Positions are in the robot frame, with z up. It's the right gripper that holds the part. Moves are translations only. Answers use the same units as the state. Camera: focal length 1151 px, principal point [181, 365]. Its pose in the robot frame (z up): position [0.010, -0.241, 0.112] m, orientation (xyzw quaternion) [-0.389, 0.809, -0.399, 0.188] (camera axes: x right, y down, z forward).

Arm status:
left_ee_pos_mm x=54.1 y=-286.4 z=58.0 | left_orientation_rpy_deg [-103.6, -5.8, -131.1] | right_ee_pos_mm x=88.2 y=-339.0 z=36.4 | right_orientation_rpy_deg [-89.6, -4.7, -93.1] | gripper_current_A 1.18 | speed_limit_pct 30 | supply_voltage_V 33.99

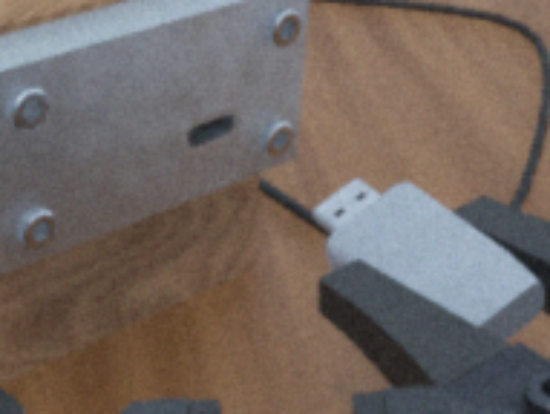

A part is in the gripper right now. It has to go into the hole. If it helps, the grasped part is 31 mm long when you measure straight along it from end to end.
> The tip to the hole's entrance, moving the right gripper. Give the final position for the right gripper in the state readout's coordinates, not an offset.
x=113.8 y=-339.0 z=36.4
